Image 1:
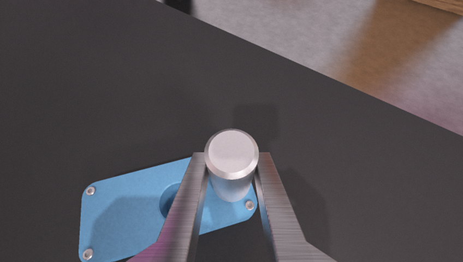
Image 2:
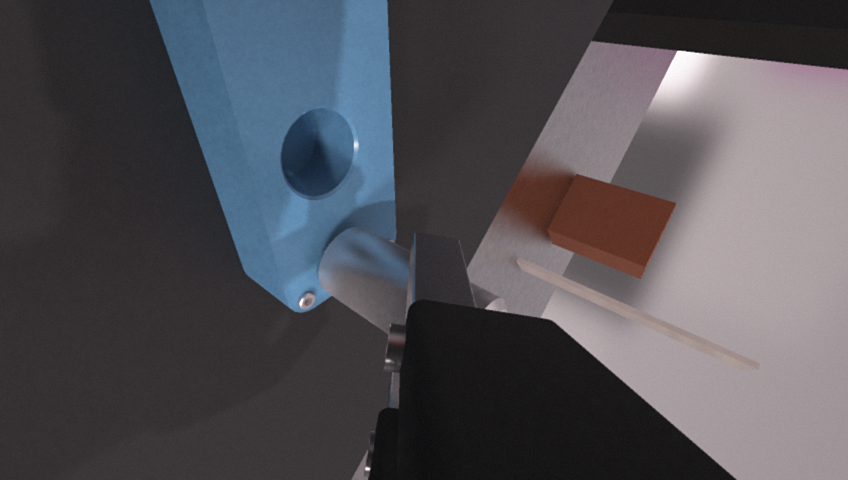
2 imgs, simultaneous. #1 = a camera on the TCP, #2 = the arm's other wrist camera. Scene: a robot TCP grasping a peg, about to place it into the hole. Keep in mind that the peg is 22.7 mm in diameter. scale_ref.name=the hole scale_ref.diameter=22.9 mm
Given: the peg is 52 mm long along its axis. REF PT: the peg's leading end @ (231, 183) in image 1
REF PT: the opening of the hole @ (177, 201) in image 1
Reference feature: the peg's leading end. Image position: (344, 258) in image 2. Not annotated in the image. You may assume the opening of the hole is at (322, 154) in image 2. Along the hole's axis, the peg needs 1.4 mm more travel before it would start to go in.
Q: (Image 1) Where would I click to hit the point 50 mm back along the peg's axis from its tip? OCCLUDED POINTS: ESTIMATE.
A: (231, 152)
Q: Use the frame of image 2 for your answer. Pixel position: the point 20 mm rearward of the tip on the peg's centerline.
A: (392, 286)
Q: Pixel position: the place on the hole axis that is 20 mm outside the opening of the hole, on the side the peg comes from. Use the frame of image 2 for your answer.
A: (378, 177)
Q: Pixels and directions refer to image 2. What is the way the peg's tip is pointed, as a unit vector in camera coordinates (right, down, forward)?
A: [-0.78, -0.38, 0.51]
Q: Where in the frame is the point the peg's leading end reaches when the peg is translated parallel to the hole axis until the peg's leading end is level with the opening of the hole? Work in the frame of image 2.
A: (341, 256)
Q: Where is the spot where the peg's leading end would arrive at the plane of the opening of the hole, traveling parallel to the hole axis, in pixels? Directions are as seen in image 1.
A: (231, 184)
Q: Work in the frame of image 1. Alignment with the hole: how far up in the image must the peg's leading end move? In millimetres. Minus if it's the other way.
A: -10.3
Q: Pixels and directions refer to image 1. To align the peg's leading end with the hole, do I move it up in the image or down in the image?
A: down
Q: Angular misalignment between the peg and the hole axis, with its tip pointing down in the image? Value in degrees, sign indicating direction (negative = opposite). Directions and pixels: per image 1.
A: 0
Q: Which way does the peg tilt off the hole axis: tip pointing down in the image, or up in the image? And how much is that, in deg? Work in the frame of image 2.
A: 0°
